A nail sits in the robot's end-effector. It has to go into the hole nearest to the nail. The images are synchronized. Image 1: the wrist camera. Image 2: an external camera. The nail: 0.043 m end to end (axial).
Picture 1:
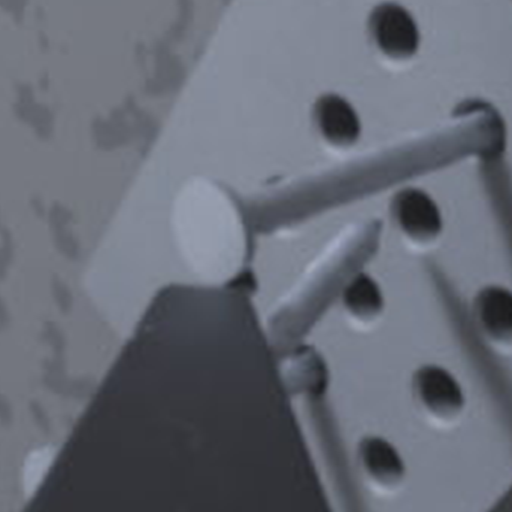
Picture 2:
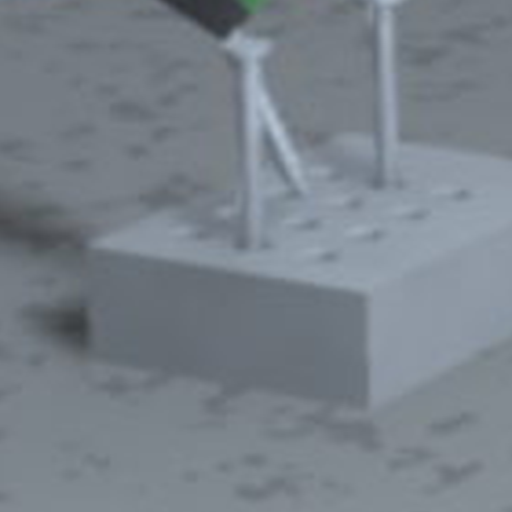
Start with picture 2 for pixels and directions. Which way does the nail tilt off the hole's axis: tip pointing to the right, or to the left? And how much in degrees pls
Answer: Right, 21°

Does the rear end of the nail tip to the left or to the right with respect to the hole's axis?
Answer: Left

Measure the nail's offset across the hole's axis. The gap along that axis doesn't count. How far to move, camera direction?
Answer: 1 mm away from the camera.

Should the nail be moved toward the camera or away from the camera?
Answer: away from the camera

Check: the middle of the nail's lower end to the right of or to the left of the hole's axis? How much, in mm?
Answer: Right, 1 mm

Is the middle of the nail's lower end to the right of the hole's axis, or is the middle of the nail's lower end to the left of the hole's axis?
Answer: Right

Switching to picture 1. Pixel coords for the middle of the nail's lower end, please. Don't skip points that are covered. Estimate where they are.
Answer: [379, 219]

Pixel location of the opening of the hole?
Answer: [415, 220]

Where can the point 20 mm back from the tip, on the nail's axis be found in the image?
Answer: [283, 328]

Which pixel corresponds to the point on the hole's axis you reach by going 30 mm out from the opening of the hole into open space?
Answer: [132, 336]

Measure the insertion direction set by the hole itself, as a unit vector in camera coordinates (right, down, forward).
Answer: [0.68, -0.21, 0.70]

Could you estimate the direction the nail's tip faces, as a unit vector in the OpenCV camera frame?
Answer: [0.36, -0.31, 0.88]

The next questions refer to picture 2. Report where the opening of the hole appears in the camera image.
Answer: [299, 223]

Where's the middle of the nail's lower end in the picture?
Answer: [305, 201]

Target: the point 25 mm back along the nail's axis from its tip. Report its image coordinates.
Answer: [231, 39]

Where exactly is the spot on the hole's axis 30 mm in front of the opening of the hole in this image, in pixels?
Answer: [292, 14]

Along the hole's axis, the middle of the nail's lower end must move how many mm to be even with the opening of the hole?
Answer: 3 mm

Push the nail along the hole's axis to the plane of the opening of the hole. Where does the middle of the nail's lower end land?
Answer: [306, 225]

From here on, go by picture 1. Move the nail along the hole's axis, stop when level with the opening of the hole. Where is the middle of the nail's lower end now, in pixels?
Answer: [407, 208]

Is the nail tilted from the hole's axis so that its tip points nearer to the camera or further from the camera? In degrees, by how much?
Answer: Further, 18°

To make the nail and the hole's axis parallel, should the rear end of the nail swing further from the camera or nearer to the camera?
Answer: Further
